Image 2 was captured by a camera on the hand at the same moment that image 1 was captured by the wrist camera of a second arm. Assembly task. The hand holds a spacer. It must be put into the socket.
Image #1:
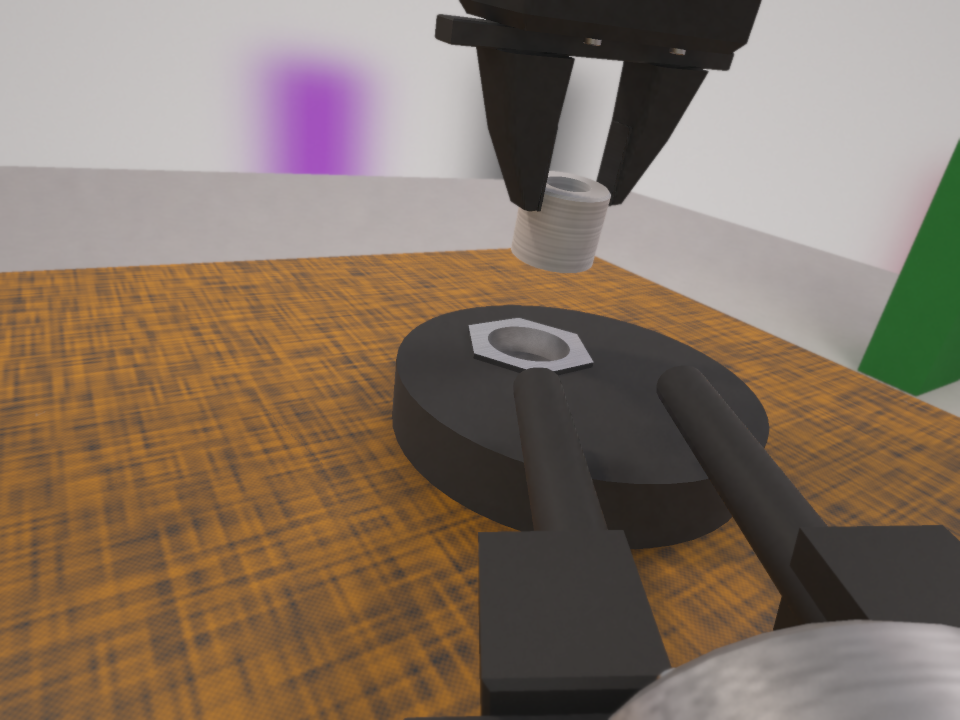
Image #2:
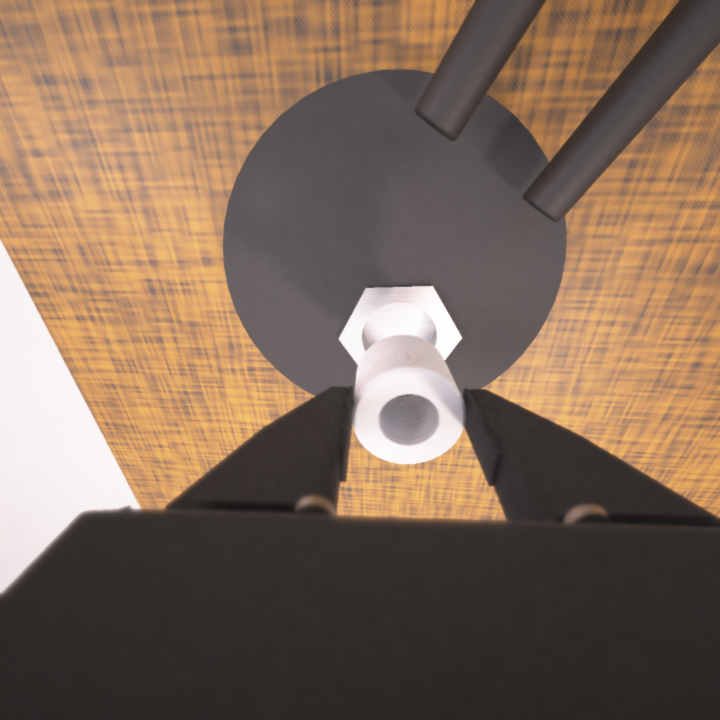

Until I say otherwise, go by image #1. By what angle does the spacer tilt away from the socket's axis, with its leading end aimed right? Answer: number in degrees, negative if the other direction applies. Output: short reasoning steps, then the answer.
Leading end at (551, 254)
20 mm back along its center line: (563, 201)
If it were straight, that would be at (561, 199)
The difference has a component of 2.3 px right
At about 2.87 px/mm, that's 2.3 / 2.87 = 0.8 mm
Its rear end leans asin(0.8 / 20) = 2° that way, so its leading end points left
Final answer: -2
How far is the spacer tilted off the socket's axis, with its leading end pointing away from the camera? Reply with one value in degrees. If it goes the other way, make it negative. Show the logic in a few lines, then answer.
Leading end at (551, 254)
20 mm back along its center line: (563, 201)
If it were straight, that would be at (561, 199)
The difference has a component of 1.2 px towards the camera
At about 0.5 px/mm, that's 1.2 / 0.5 = 2.4 mm
Its rear end leans asin(2.4 / 20) = 7° that way, so its leading end points away from the camera
Final answer: +7
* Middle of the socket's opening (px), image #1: (528, 343)
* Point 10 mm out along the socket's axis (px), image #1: (532, 319)
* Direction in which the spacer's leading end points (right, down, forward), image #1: [-0.15, 0.83, 0.54]
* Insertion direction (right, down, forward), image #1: [-0.13, 0.90, 0.43]
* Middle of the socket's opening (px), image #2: (399, 338)
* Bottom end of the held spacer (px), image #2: (401, 376)
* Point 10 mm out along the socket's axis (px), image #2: (399, 349)
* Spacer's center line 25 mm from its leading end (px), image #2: (408, 418)
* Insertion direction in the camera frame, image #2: [0.09, -0.50, 0.86]
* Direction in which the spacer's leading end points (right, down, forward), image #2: [0.04, -0.40, 0.92]
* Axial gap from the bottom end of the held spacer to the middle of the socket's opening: 37.6 mm
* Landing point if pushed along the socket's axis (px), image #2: (400, 329)
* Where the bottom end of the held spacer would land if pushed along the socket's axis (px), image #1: (534, 347)
